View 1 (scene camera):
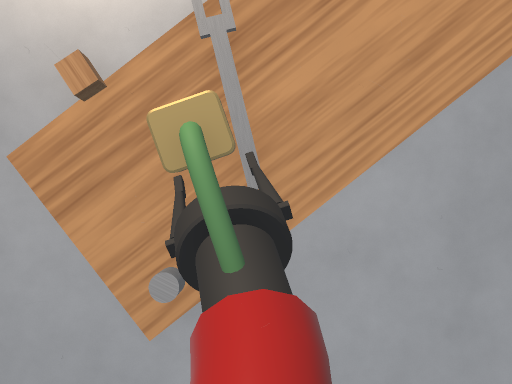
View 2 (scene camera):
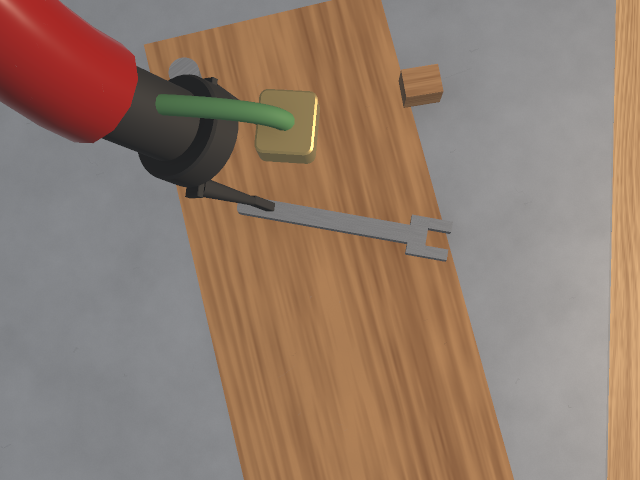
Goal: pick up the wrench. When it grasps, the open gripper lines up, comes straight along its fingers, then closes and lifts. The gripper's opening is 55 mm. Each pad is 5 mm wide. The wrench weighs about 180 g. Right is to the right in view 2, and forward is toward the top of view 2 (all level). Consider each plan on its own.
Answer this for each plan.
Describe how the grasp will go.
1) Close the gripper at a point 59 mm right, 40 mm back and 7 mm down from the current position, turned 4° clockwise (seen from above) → The fingers miss it, and close on air.
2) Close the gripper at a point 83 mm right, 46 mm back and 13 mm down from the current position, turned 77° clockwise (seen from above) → A finger hits the wrench on the way in.
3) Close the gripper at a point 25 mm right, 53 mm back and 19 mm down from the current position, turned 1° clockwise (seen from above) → A finger hits the table on the way in.
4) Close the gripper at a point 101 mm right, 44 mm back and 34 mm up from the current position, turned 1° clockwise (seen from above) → The fingers miss it, and close on air.
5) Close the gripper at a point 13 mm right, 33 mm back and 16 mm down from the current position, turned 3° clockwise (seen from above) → It's held firmly, and lifts cleanly.
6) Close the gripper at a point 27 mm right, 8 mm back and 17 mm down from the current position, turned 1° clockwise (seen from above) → A finger hits the wrench on the way in.
